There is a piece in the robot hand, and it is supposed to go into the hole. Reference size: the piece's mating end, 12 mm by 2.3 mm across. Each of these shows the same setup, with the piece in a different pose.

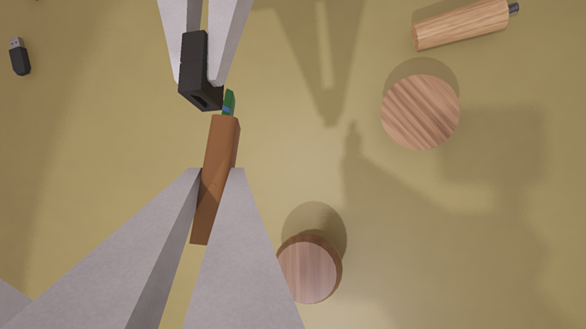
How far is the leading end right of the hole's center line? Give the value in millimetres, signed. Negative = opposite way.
10
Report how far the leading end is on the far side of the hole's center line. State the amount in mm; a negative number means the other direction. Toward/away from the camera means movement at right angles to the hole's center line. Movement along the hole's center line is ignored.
-11
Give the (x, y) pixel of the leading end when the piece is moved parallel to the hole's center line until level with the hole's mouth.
(231, 91)
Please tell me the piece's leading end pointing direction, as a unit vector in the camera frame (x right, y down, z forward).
[0.11, -0.96, 0.24]

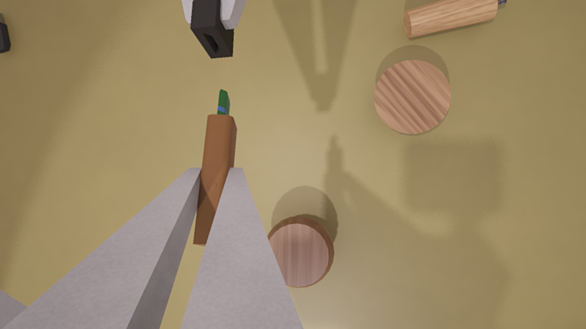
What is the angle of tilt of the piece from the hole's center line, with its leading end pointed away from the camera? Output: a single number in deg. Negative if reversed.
0
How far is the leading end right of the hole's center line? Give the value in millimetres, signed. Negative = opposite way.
6
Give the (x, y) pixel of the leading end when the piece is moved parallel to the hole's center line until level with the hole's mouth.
(228, 45)
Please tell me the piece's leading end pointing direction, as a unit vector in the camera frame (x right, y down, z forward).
[0.04, -0.96, 0.27]

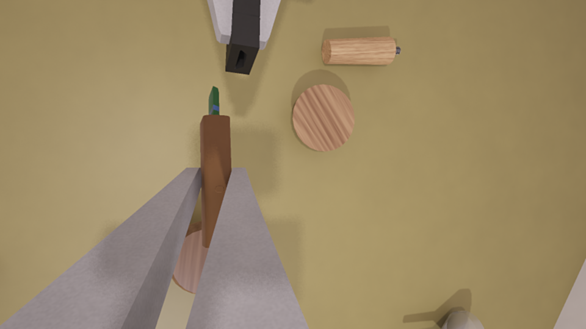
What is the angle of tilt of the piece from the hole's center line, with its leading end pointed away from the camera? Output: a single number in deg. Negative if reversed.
-5
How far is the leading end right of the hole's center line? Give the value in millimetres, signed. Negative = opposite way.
-9
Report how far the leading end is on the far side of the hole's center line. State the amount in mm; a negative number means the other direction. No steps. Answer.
3
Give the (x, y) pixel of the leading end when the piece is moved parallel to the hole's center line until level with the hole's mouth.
(215, 62)
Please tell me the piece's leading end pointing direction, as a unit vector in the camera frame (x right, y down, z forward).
[-0.05, -0.99, 0.13]

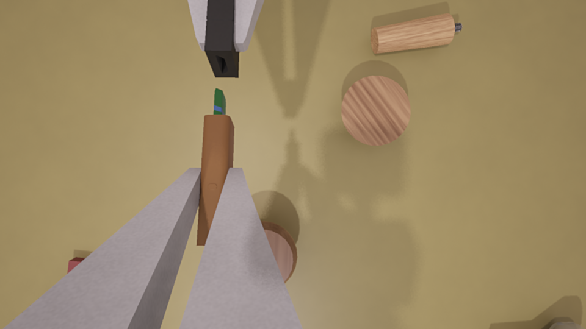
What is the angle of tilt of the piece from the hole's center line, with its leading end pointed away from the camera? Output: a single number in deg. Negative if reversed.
0
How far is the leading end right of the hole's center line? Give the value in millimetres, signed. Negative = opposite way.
0
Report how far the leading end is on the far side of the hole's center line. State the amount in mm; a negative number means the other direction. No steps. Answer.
0
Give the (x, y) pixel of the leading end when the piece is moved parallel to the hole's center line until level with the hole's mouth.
(222, 65)
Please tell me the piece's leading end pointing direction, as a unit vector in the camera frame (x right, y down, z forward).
[-0.01, -0.97, 0.24]

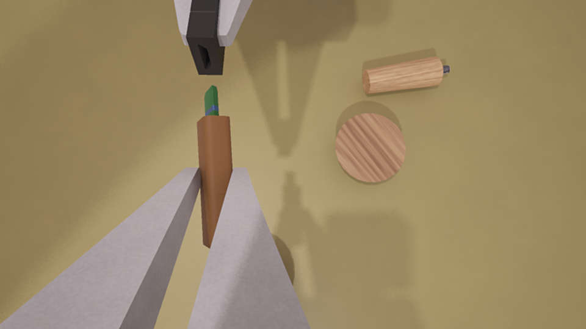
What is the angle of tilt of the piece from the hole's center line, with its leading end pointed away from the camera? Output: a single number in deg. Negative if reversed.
-20
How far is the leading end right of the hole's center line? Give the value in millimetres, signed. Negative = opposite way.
3
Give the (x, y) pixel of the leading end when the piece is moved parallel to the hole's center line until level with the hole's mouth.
(214, 57)
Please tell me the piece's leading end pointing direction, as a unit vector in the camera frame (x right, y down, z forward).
[-0.06, -1.00, 0.05]

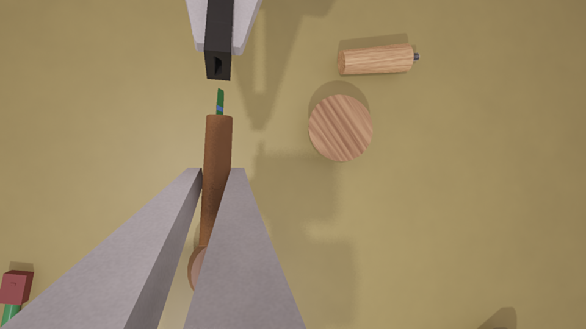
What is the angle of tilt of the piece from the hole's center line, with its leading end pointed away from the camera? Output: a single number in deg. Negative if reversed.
-3
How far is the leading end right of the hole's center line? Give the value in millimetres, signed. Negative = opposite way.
1
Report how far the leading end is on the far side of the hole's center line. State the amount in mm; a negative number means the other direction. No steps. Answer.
-1
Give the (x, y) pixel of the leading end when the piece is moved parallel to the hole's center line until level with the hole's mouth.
(222, 65)
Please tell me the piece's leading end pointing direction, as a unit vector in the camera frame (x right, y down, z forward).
[-0.01, -0.97, 0.24]

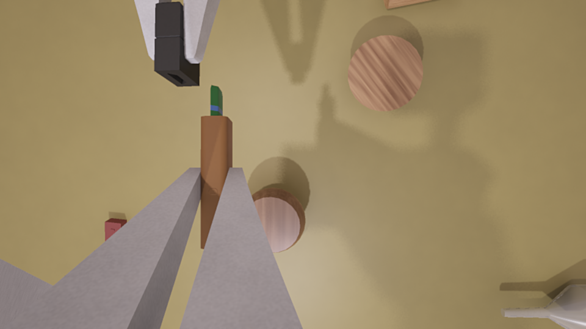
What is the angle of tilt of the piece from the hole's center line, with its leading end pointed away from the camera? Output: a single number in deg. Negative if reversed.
-1
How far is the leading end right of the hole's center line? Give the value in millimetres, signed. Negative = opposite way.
13
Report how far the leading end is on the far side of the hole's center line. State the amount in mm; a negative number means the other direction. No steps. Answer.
-14
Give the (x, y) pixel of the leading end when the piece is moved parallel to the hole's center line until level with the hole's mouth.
(217, 69)
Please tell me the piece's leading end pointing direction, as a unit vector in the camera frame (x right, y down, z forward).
[-0.01, -1.00, 0.05]
